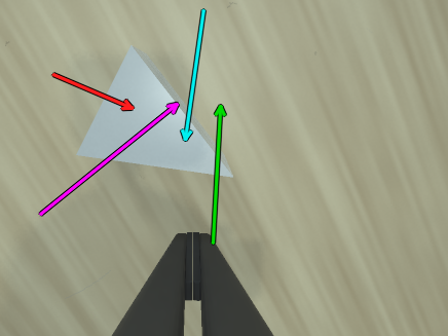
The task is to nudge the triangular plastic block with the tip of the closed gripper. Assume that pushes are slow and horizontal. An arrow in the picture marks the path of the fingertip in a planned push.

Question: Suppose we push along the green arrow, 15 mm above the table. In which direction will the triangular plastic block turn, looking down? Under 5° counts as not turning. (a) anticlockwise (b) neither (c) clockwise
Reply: a
